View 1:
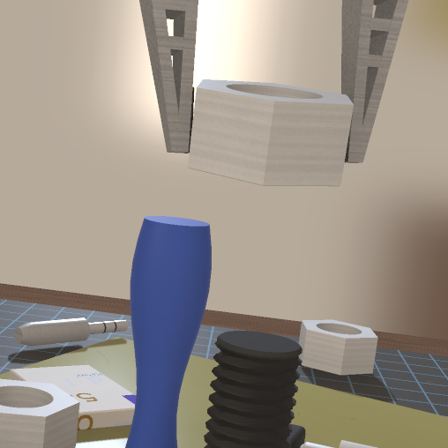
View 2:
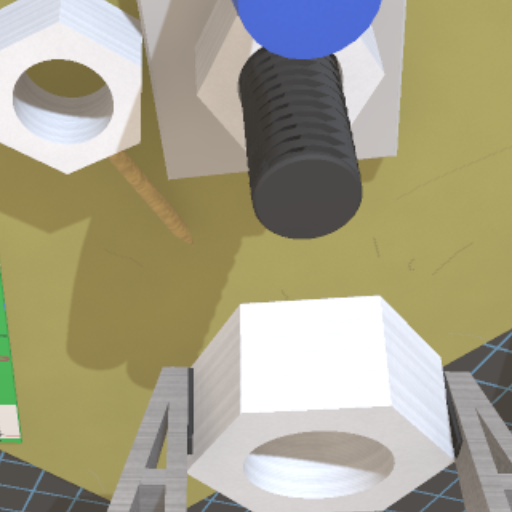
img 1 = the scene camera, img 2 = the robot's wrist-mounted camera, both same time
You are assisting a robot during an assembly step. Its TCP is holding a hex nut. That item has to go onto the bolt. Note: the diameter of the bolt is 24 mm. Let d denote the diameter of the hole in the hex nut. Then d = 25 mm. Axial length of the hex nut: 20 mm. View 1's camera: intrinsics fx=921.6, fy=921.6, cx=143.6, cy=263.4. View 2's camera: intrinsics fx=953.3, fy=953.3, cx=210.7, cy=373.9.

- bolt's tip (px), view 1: [259, 341]
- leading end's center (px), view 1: [263, 169]
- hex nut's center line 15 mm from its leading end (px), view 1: [271, 112]
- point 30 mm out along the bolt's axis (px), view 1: [273, 231]
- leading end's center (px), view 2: [312, 362]
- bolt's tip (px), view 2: [307, 200]
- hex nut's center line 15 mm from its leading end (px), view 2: [316, 438]
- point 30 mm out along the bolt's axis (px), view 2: [323, 306]
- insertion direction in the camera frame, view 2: [-0.04, -0.78, 0.63]
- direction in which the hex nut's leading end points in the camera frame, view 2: [0.01, -0.85, 0.53]
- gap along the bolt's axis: 45.9 mm
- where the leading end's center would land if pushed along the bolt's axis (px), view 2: [289, 192]
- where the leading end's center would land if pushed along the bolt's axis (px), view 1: [242, 338]

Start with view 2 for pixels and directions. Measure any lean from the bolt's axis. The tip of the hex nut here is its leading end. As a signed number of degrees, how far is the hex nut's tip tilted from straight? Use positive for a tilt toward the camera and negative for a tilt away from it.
+6.5°

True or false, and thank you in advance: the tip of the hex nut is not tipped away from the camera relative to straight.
True

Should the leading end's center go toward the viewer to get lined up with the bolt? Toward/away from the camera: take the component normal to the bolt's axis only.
no

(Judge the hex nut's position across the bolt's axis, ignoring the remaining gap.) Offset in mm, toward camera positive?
3.2 mm

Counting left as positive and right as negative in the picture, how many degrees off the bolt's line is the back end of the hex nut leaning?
3.9°

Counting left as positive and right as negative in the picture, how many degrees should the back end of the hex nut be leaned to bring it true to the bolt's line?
-3.9°
